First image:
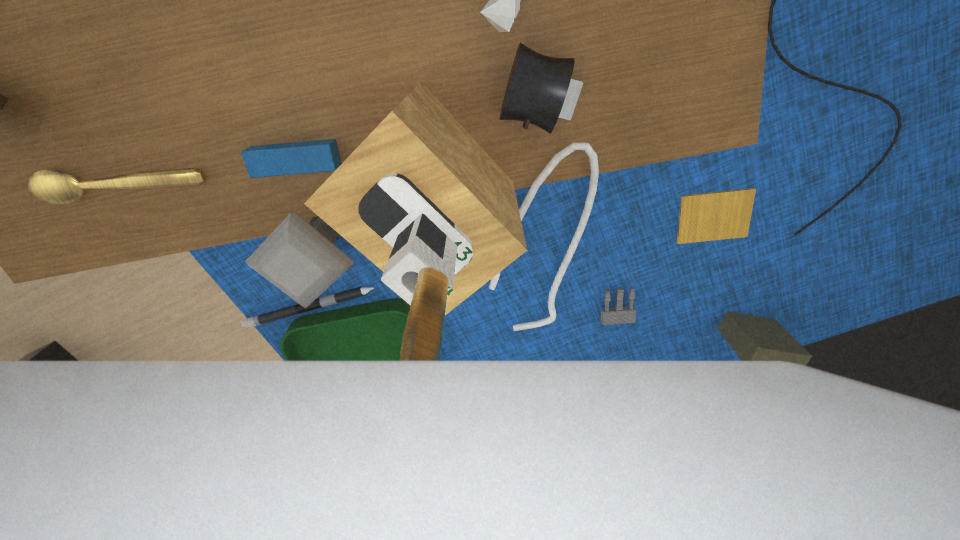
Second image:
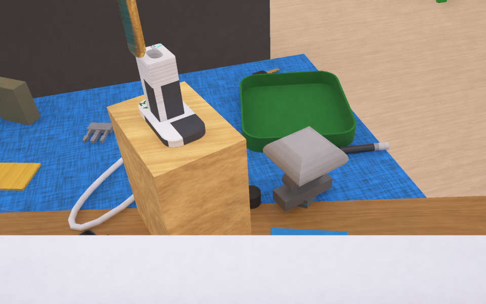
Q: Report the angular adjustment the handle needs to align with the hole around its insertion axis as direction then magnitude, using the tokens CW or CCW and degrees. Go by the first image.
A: CW 19
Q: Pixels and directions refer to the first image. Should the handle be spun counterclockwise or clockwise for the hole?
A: Clockwise
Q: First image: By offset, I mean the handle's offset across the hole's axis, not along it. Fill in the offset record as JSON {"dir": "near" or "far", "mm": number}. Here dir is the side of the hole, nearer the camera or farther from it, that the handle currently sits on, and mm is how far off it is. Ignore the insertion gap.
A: {"dir": "near", "mm": 8}
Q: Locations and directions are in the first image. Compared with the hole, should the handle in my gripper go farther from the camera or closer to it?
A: It should go farther from the camera.
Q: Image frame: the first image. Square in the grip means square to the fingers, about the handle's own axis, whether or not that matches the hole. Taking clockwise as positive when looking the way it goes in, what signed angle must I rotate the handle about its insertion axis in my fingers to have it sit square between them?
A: -28°
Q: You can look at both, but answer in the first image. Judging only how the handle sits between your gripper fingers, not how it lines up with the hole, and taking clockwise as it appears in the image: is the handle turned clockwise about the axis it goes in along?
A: Yes
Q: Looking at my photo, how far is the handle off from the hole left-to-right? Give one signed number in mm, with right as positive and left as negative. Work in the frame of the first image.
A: +6 mm
